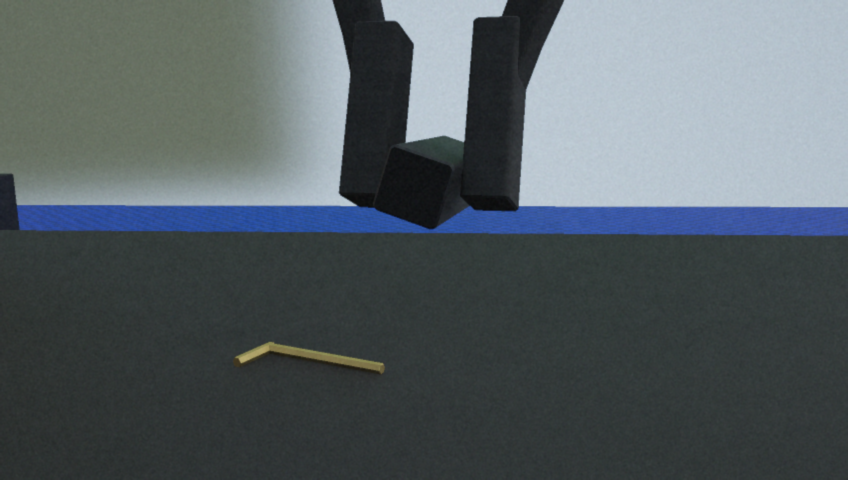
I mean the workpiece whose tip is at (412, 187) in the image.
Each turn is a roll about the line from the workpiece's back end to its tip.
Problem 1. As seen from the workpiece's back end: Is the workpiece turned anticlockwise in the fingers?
Yes
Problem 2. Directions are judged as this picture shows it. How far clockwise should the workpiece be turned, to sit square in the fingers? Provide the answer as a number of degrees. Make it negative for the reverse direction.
-18.3
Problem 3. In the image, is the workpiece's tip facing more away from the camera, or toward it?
Toward
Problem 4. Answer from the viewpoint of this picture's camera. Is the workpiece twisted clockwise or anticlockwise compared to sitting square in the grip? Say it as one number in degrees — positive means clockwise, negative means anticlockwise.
18.3
